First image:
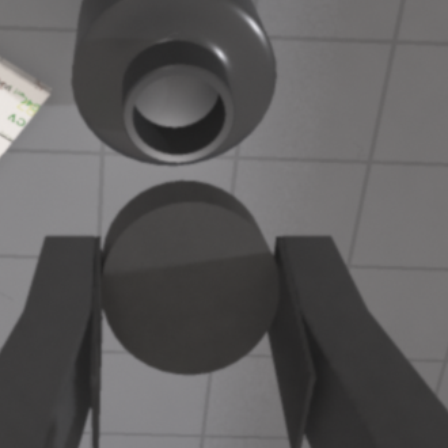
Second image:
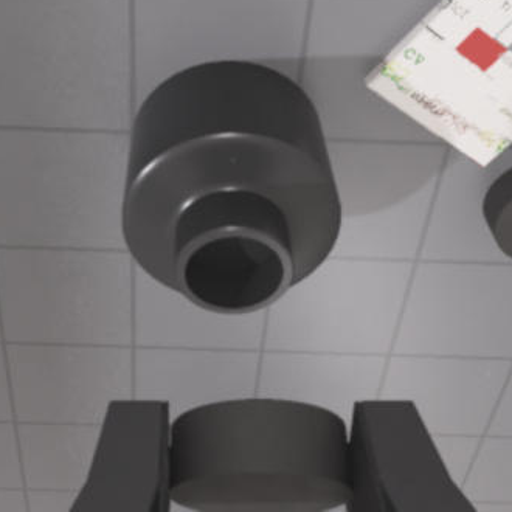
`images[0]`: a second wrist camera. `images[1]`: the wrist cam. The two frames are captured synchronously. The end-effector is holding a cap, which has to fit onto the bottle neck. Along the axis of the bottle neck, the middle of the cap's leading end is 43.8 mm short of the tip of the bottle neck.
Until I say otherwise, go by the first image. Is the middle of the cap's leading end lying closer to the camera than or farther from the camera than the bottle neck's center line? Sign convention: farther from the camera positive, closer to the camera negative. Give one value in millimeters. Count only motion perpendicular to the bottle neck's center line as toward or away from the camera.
4.1
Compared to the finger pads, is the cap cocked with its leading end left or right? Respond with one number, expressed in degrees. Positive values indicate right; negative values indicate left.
-1
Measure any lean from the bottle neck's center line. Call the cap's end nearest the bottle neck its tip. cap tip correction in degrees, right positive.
3
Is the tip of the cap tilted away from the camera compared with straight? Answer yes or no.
yes
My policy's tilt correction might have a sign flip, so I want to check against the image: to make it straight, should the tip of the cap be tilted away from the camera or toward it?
The tip should be tilted toward the camera.
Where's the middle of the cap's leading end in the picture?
(183, 259)
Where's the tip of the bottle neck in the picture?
(179, 116)
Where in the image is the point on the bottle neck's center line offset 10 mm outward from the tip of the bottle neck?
(182, 139)
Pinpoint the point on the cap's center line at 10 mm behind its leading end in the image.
(189, 285)
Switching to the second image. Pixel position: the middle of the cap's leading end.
(257, 428)
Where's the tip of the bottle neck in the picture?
(234, 274)
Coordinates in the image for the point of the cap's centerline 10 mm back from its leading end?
(259, 487)
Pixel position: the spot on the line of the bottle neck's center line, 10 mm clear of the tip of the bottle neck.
(235, 306)
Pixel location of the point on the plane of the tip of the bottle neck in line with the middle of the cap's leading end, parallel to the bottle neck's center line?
(244, 260)
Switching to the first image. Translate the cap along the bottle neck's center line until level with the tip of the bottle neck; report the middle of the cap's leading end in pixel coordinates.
(169, 131)
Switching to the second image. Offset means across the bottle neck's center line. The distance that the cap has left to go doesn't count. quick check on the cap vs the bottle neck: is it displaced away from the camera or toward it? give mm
toward the camera, 4.2 mm
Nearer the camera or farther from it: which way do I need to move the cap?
Farther from it.
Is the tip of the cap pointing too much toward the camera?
Yes
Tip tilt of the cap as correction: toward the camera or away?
As correction, the tip should be tilted 18° away from the camera.
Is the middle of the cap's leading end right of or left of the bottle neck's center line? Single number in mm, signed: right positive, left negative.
2.7
